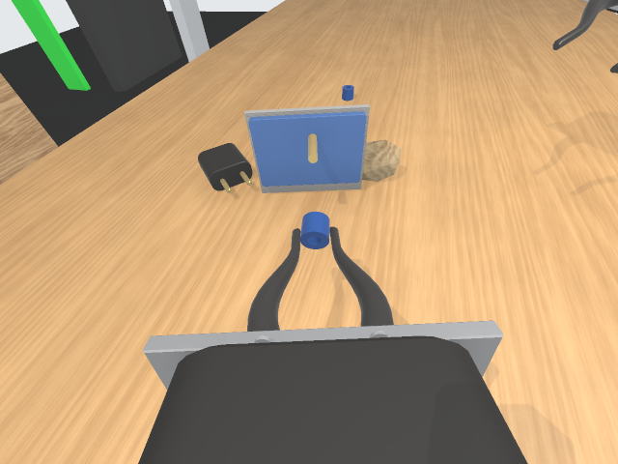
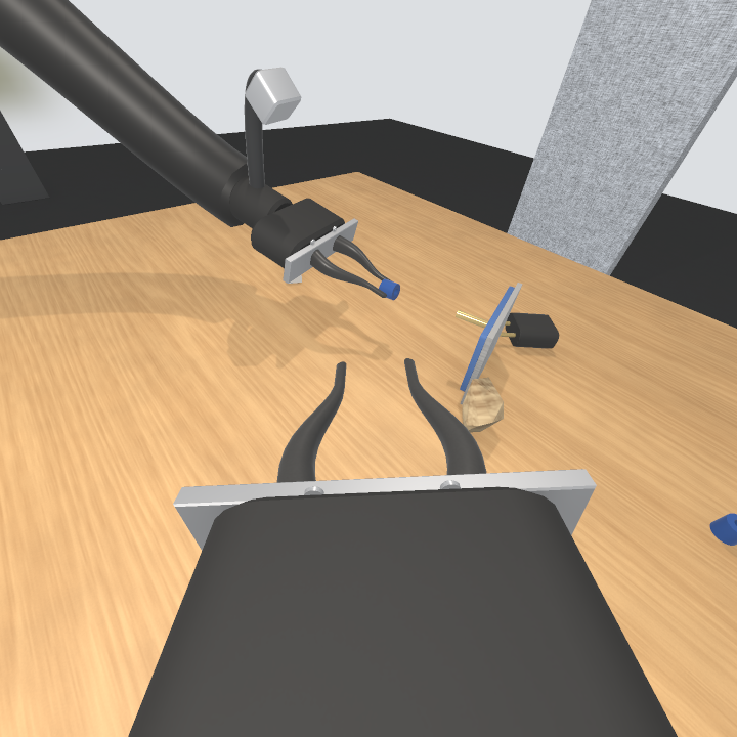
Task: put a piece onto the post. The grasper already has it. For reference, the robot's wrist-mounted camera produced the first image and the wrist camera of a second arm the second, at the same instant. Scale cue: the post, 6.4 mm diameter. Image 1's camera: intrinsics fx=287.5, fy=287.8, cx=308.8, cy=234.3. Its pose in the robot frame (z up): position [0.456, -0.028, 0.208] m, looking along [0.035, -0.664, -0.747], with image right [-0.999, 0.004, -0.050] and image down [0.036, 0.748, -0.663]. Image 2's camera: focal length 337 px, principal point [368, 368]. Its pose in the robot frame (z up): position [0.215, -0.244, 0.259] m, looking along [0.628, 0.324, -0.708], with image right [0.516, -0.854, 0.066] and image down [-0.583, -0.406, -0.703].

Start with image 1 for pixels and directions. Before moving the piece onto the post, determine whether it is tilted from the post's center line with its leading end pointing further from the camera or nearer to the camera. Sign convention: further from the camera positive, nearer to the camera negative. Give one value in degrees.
-3.1
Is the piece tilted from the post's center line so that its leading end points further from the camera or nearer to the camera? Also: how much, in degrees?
Nearer, 3.1°
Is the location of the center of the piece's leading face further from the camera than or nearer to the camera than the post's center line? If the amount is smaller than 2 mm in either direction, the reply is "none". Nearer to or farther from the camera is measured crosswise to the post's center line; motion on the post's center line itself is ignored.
none
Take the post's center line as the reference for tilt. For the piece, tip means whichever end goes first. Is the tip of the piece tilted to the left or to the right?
The tip is tilted to the right.
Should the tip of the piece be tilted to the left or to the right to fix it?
The tip should be tilted to the left.
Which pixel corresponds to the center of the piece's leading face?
[316, 220]
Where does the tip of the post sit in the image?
[312, 159]
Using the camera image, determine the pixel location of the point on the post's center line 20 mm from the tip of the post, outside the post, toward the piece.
[313, 177]
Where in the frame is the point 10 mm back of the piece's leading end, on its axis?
[315, 234]
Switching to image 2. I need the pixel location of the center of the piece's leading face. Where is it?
[396, 292]
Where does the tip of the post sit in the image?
[457, 313]
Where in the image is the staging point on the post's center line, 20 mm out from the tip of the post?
[435, 305]
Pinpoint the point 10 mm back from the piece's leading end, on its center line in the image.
[386, 288]
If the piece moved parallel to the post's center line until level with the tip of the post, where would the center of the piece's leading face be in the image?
[456, 314]
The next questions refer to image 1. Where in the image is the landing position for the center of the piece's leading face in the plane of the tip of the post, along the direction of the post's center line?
[314, 160]
